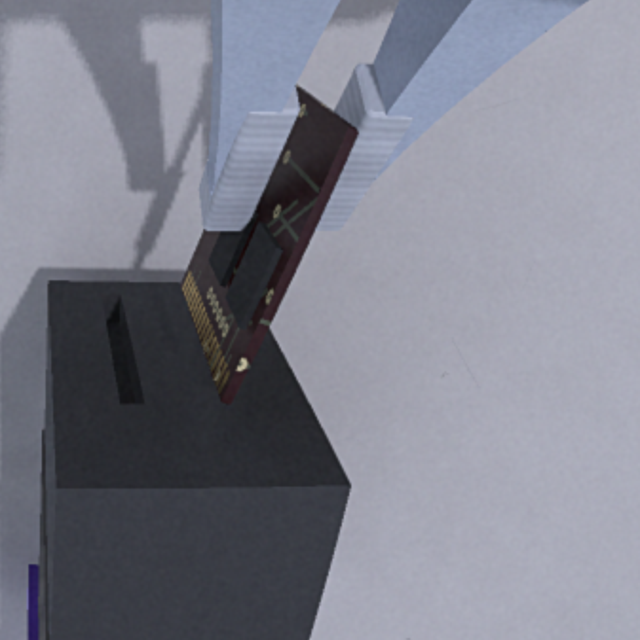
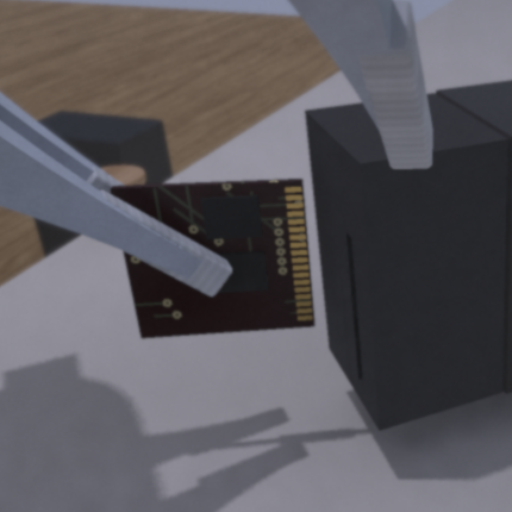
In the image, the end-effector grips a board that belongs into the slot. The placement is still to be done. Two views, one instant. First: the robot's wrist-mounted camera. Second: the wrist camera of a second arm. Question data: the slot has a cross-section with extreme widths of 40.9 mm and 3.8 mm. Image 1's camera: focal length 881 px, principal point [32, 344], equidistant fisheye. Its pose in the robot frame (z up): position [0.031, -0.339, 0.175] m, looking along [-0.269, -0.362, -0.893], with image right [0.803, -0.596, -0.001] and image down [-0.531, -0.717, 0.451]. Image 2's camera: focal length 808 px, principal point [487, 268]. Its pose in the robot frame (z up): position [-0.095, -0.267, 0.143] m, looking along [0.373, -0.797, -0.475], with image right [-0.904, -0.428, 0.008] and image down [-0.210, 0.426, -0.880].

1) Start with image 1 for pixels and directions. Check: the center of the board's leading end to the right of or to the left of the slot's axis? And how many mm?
13.1 mm right
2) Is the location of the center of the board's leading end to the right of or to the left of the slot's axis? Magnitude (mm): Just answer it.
13.1 mm right
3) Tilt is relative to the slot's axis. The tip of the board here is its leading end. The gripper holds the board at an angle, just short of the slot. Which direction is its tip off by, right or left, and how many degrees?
Left, 17.3 degrees
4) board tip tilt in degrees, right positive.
-17.3
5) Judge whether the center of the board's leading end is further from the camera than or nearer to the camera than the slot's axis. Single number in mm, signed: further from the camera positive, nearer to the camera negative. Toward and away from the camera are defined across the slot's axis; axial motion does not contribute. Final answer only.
-9.4
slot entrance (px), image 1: [120, 342]
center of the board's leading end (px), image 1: [202, 338]
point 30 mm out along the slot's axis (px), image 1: [130, 170]
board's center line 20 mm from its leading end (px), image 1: [253, 224]
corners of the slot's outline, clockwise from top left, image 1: [101, 294], [120, 294], [145, 404], [120, 404]
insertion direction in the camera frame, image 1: [-0.01, 0.89, 0.45]
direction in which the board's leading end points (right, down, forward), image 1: [-0.31, 0.84, 0.45]
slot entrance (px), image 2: [355, 312]
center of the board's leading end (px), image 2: [309, 255]
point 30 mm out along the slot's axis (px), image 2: [226, 344]
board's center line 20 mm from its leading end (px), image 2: [221, 260]
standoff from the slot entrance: 6.7 mm
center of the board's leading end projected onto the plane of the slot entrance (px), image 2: [336, 250]
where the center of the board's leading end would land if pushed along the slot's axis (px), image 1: [198, 376]
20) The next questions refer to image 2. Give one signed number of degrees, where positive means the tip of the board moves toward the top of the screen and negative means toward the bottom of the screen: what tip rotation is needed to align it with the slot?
9.5
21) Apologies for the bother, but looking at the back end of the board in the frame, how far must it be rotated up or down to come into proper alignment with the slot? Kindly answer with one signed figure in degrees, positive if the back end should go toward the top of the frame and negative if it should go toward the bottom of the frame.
-9.5°
